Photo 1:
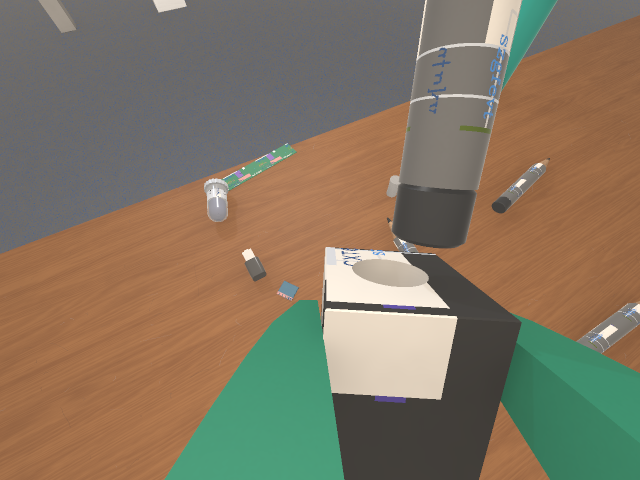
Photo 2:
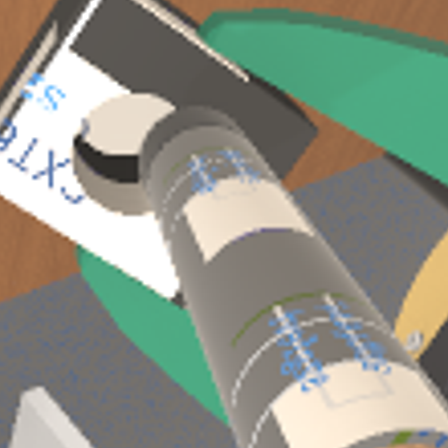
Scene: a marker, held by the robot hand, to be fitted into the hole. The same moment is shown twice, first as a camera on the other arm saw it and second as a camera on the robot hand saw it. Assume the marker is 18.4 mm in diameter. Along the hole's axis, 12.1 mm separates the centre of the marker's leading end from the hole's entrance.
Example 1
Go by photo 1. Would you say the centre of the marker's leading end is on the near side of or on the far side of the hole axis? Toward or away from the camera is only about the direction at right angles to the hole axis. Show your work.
Photo 1: leading end at (426, 238), hole at (389, 271)
Photo 2: leading end at (193, 160), hole at (134, 155)
Let g be the gap along the axis, d the offset away from photo 1's camera, and s the offset to the right in photo 1
s ≈ 8.5 mm
In photo 1 it looks 10.1 mm out along the axis: 0.94 g + 0.34 d - 0.02 s = 10.1
In photo 2 it looks 2.9 mm out along the axis: 0.26 g - 0.88 d - 0.4 s = 2.9
Solving: g = 12.2 mm, d = -3.6 mm
=> near side

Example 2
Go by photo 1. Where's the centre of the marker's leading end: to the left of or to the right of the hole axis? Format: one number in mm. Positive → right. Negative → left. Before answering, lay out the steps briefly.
Leading end at (426, 238), hole at (389, 271)
Gap along the axis ≈ 12.1 mm
Pushed straight in, it lands at (419, 280)
Its miss has a component of 31.4 px right
Scale that way ≈ 3.67 px/mm
Offset = 31.4 / 3.67 = 8.6 mm
=> 8.6

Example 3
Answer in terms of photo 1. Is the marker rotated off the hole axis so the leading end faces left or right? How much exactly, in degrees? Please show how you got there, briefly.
Leading end at (426, 238)
30 mm back along its center line: (449, 114)
If it were straight, that would be at (445, 115)
The difference has a component of 3.3 px right
At about 4.64 px/mm, that's 3.3 / 4.64 = 0.7 mm
Its back end leans asin(0.7 / 30) = 1° that way, so its leading end points left
=> left, 1°
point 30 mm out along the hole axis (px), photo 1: (402, 166)
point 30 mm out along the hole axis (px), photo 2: (146, 206)
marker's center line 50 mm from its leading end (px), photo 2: (252, 269)
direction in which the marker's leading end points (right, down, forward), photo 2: [-0.12, -0.40, 0.91]
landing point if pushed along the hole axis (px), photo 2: (185, 142)

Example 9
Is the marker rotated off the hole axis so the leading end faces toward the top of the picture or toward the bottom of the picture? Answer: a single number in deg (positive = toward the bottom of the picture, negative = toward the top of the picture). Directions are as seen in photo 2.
-1

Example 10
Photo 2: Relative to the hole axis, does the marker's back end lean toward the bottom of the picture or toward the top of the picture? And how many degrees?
down, 1°

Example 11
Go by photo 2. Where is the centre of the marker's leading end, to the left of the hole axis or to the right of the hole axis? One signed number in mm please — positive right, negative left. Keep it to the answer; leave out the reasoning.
9.0

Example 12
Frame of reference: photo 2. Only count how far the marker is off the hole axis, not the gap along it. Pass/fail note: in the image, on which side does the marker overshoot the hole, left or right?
Right
